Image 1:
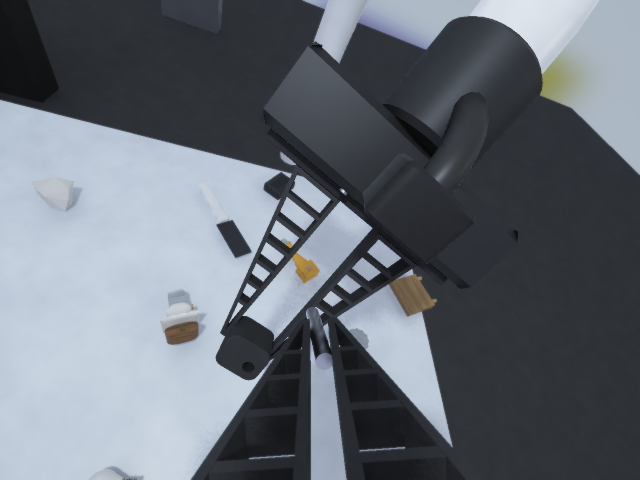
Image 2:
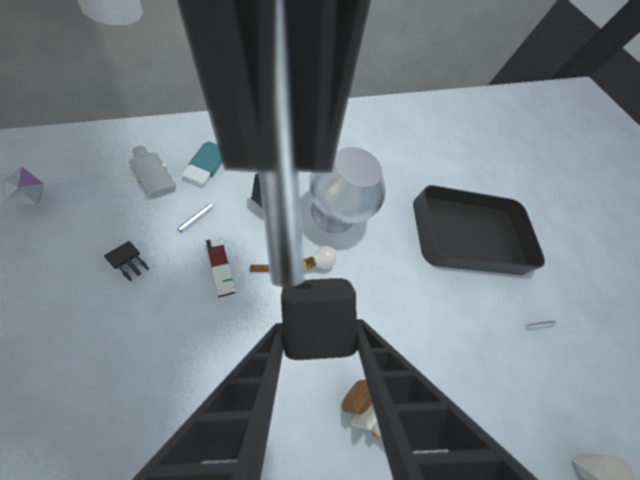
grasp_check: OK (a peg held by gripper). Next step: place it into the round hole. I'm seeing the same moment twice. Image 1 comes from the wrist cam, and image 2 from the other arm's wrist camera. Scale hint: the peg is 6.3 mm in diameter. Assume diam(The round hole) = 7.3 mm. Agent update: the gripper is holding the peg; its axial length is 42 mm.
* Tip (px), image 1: [312, 313]
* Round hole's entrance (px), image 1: [248, 367]
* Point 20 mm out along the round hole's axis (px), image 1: [240, 393]
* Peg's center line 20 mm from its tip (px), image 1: [317, 332]
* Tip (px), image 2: [287, 279]
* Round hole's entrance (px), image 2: [302, 285]
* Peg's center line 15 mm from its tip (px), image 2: [280, 196]
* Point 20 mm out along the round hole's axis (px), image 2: [299, 236]
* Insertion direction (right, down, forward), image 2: [0.04, 0.98, 0.18]
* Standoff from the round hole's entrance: 21 mm
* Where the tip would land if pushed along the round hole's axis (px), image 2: [294, 385]
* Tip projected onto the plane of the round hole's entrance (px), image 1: [312, 294]
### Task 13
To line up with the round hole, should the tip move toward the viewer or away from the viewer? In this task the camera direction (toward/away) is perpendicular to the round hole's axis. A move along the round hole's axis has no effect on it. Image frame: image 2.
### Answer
Away
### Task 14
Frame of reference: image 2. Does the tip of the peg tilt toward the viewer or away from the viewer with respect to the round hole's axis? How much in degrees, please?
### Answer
8° away
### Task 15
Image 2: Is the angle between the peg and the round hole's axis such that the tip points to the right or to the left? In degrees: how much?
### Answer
1° right
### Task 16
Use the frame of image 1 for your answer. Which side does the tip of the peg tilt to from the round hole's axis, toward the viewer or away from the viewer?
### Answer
Away
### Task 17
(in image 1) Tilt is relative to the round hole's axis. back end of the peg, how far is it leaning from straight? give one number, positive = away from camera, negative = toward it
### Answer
-7°
